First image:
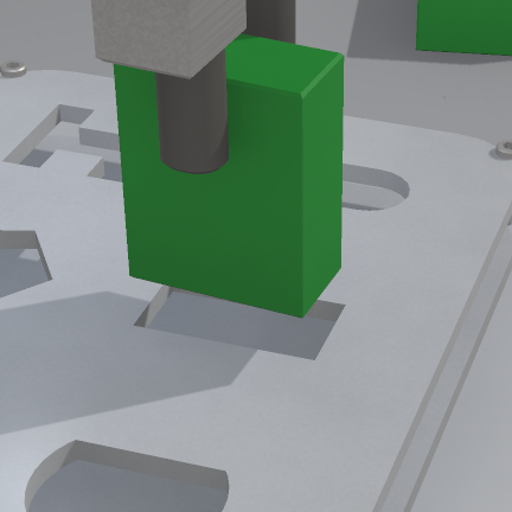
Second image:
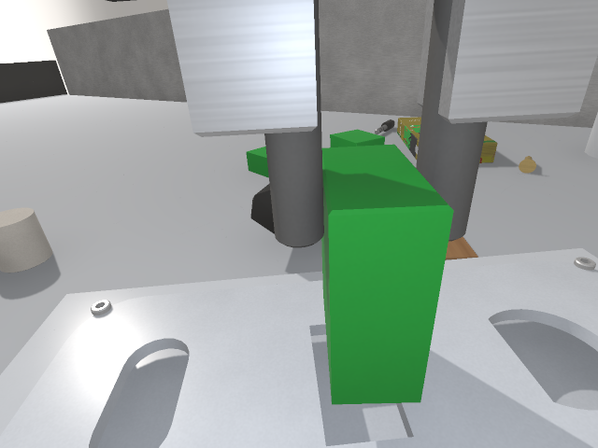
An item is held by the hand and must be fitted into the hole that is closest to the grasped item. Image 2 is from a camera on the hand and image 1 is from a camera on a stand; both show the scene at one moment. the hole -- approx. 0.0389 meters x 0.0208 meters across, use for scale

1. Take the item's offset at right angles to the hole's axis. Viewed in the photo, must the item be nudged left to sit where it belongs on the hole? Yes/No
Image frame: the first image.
No

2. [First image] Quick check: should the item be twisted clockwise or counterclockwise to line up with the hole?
counterclockwise

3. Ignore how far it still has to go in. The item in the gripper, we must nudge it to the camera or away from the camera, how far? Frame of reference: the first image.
Away from the camera, 2.6 mm.

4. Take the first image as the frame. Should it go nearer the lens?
No

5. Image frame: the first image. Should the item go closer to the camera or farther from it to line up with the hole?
Farther
